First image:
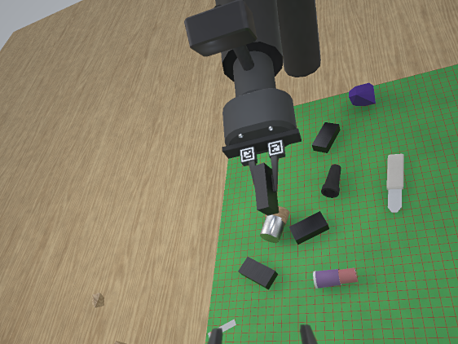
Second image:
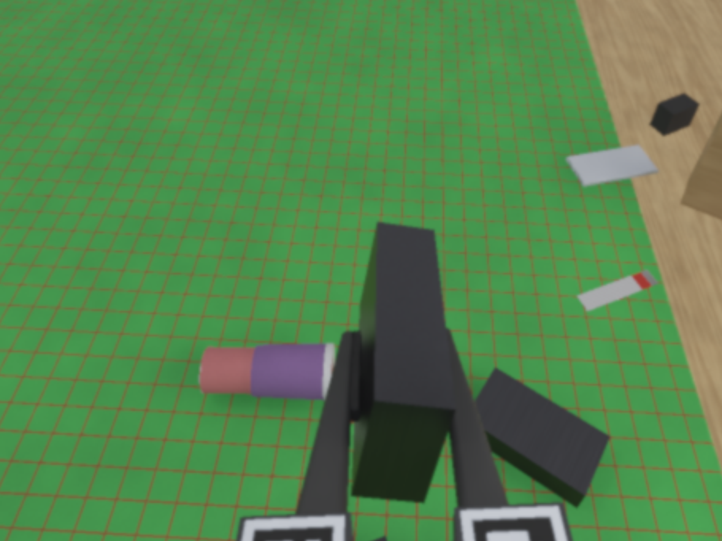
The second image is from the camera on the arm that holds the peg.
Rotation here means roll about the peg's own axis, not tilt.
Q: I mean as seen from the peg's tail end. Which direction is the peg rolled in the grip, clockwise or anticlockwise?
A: clockwise
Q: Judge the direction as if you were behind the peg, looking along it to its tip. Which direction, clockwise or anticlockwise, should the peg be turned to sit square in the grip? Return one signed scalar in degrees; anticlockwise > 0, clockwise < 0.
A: +12
